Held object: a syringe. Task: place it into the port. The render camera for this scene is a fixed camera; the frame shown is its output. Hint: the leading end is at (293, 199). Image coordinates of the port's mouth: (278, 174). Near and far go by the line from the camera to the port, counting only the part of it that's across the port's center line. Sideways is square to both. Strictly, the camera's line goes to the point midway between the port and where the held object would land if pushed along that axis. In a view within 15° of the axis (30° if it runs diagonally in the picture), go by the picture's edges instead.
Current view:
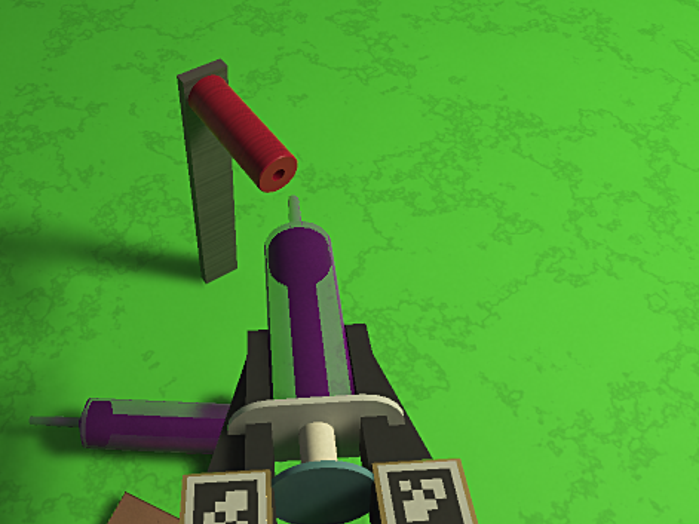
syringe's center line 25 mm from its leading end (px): (298, 254)
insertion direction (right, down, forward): [-0.54, -0.67, 0.51]
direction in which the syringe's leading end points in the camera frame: [-0.03, -0.65, 0.76]
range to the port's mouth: 21.1 cm
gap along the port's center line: 8.6 mm
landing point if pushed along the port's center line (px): (277, 181)

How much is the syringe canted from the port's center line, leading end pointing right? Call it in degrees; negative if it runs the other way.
+20.5

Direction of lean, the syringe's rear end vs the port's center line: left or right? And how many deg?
20.5° left

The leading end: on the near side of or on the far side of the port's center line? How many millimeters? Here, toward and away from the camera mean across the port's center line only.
2.2 mm to the far side

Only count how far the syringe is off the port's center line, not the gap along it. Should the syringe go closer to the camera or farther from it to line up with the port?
Closer

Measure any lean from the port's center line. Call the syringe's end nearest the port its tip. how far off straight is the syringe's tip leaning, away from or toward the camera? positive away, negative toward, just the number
+26.2°

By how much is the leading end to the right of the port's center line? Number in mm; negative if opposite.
-1.5
